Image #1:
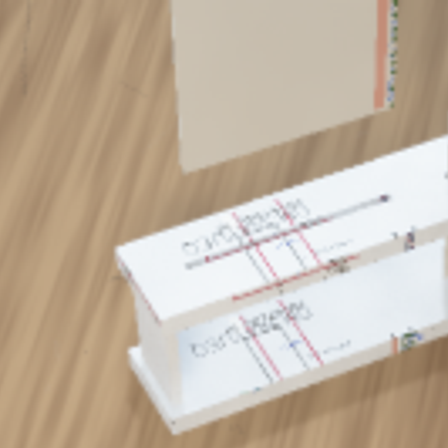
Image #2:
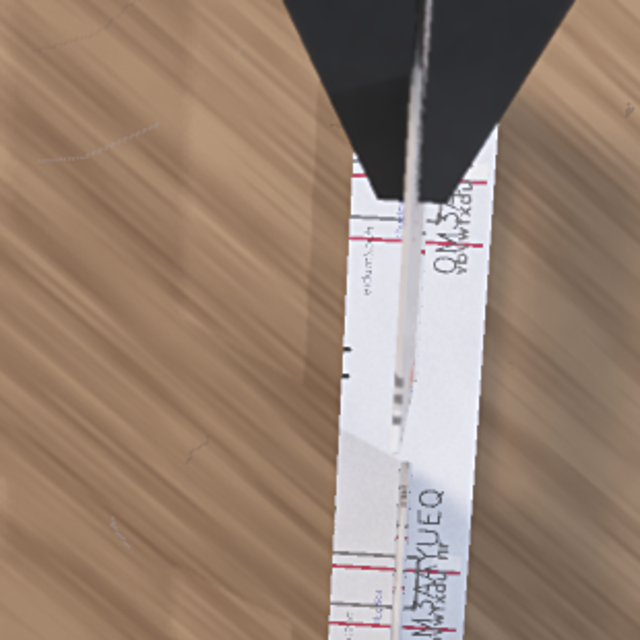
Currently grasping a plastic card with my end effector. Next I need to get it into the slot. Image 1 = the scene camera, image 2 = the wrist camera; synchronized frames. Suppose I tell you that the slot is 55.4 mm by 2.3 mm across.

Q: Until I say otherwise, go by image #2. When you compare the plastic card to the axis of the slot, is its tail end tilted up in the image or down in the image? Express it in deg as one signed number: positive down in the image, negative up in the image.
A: 1
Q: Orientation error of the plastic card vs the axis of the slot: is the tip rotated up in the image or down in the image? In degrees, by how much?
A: 1 deg up
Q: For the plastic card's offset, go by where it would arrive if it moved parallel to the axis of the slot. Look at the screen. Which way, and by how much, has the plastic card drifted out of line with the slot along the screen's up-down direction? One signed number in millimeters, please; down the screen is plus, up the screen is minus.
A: +0.6 mm
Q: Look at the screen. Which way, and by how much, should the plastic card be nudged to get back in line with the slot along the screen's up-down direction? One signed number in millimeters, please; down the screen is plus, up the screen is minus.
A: -0.6 mm
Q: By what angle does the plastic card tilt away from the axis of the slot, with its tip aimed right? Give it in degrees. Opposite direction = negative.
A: 1
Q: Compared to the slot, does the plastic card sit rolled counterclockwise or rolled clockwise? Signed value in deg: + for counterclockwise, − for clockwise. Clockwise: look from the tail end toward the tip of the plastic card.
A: 0
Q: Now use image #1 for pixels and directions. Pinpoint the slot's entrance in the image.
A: (289, 231)
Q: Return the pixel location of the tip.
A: (289, 139)
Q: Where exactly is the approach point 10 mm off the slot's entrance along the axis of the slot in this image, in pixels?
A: (288, 199)
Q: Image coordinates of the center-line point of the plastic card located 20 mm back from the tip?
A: (288, 68)
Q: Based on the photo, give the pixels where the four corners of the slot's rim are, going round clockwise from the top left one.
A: (184, 263), (388, 193), (392, 199), (187, 269)
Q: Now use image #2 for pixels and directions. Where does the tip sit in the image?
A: (420, 225)
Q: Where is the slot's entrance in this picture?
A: (420, 232)
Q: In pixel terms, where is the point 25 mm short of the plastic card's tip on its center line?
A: (418, 215)
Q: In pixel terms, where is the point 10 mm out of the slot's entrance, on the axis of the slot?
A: (420, 228)
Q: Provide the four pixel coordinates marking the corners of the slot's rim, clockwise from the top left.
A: (423, 78), (435, 79), (417, 381), (405, 380)
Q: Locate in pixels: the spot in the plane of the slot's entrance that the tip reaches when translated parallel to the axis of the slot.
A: (419, 236)
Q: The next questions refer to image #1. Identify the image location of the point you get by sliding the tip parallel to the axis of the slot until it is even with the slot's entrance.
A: (292, 230)
